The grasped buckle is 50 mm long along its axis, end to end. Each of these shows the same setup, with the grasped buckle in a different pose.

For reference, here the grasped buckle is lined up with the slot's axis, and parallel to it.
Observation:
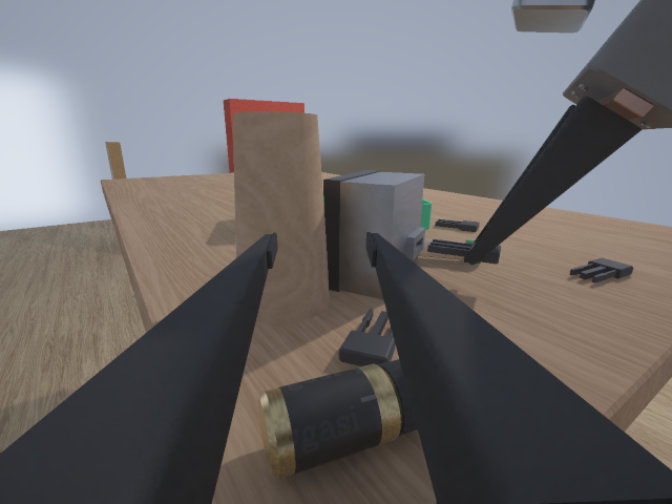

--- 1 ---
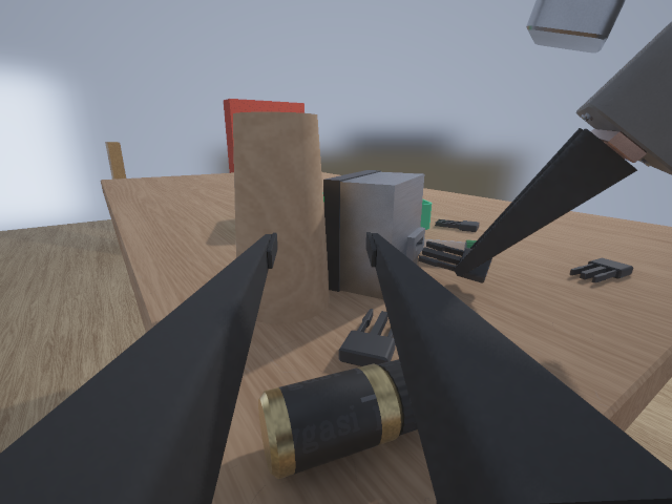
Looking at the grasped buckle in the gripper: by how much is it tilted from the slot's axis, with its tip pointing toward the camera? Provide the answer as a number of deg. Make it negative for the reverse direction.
-1
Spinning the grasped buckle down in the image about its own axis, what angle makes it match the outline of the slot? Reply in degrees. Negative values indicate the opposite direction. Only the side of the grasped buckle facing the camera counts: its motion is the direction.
-29
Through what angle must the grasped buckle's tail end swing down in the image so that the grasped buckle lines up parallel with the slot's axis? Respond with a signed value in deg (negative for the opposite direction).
-7
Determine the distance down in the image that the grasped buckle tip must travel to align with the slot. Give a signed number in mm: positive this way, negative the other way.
-5.2
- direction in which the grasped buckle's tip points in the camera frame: [-0.86, -0.27, 0.44]

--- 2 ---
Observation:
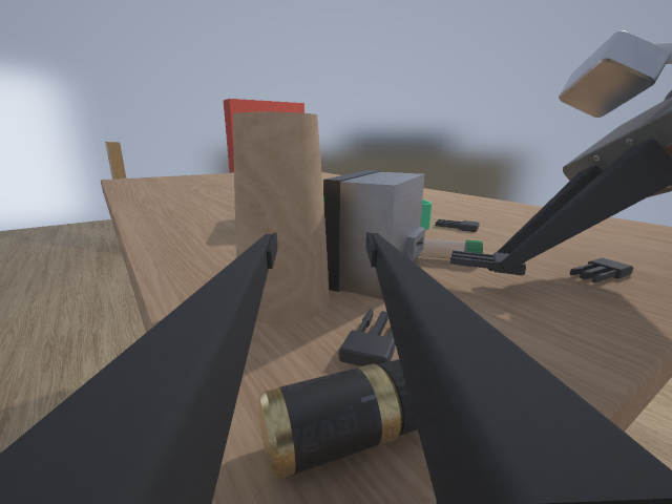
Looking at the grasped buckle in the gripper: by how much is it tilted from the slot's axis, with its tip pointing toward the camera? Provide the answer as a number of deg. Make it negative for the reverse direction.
5
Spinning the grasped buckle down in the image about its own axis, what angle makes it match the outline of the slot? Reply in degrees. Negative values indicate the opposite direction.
0
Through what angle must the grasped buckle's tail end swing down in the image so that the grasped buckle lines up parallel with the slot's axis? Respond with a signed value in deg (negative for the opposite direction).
2
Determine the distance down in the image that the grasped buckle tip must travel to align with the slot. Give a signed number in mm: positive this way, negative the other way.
-6.8
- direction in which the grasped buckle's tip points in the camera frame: [-0.93, -0.12, 0.35]

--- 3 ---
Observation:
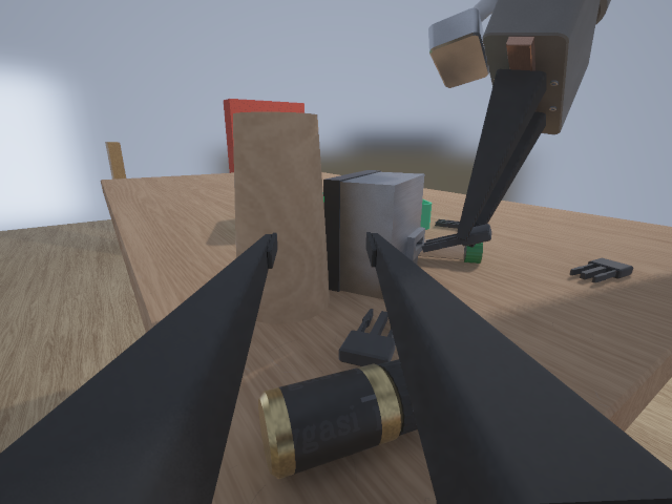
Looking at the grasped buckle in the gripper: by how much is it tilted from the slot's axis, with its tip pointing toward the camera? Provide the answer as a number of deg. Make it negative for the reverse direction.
-3
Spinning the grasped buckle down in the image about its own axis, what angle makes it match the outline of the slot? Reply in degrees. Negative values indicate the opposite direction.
0
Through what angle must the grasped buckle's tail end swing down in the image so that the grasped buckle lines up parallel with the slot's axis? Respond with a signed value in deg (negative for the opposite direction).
20
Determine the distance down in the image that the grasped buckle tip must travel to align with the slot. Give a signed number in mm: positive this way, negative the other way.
-1.5
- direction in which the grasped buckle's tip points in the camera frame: [-0.86, 0.21, 0.47]
